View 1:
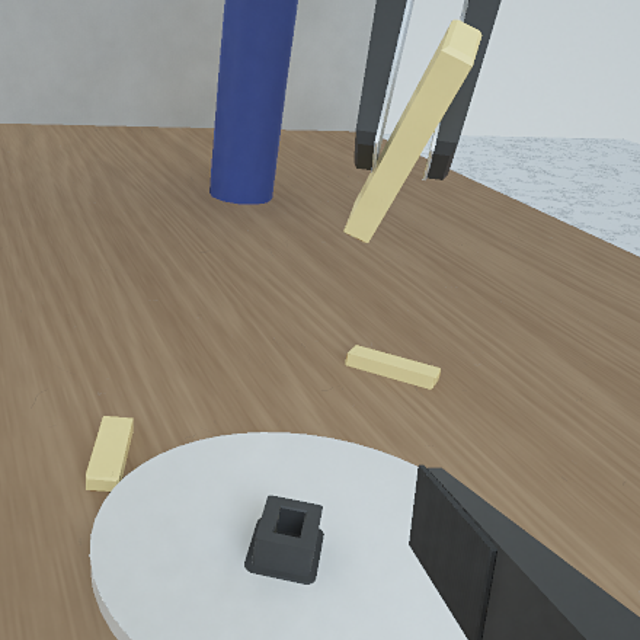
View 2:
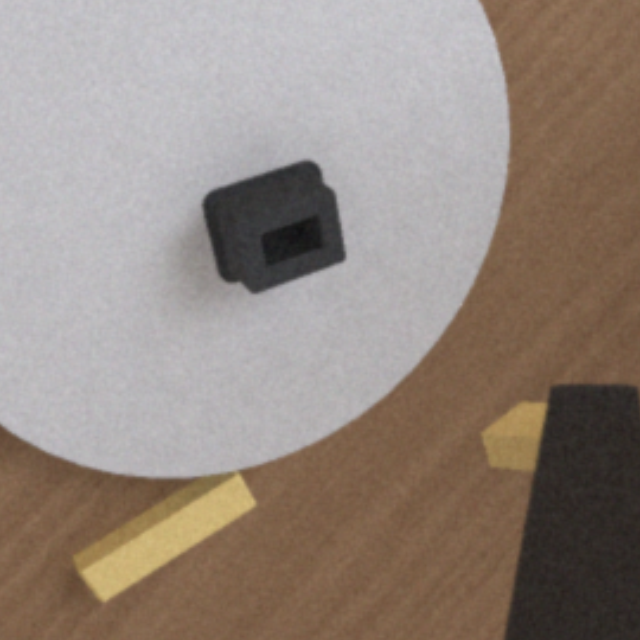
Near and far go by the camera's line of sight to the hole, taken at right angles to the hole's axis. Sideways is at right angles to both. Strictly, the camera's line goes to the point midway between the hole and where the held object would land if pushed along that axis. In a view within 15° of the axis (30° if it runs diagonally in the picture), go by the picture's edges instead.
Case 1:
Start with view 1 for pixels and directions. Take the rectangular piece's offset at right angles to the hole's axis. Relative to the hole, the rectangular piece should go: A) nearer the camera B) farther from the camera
A
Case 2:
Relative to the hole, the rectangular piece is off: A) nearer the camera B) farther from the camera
B
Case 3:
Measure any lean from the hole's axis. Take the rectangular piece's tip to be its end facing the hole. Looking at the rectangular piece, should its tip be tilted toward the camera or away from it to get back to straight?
toward
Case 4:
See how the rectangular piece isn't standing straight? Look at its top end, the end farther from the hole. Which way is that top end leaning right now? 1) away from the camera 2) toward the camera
2
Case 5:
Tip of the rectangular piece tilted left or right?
Left
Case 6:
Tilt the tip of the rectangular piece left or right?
Right
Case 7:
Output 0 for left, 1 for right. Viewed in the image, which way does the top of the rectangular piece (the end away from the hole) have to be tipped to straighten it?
0
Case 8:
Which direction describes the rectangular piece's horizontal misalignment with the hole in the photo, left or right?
Right
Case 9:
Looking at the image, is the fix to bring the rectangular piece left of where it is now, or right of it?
The fix is to bring it left.
